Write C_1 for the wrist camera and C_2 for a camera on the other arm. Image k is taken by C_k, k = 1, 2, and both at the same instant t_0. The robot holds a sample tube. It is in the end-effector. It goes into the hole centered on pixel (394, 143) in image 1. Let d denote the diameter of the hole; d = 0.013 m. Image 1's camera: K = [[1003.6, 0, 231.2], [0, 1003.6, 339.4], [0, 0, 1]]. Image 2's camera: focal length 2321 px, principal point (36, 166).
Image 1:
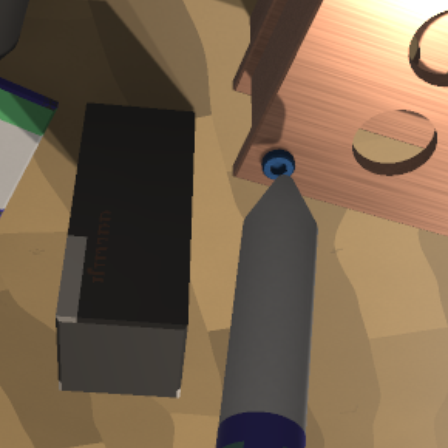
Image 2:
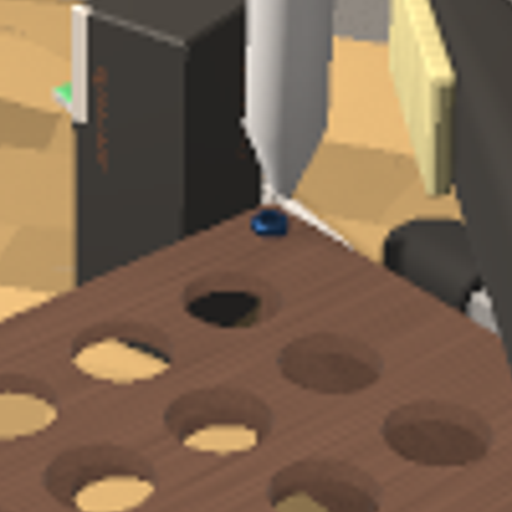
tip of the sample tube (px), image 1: (284, 181)
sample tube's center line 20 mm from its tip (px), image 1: (275, 283)
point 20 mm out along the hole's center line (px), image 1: (409, 237)
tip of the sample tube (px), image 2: (283, 192)
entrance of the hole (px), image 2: (232, 299)
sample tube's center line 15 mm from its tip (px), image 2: (287, 87)
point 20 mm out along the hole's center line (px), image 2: (236, 164)
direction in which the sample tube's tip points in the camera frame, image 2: [0.00, 0.91, 0.41]
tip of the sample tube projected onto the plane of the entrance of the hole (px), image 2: (281, 234)
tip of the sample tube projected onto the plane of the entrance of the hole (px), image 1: (283, 152)

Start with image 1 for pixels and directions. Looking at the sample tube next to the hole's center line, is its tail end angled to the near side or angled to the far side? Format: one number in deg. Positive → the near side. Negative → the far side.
-2

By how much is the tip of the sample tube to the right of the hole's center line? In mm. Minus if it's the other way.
-17.0

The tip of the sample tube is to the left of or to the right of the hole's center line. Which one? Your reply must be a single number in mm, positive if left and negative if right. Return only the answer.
17.0
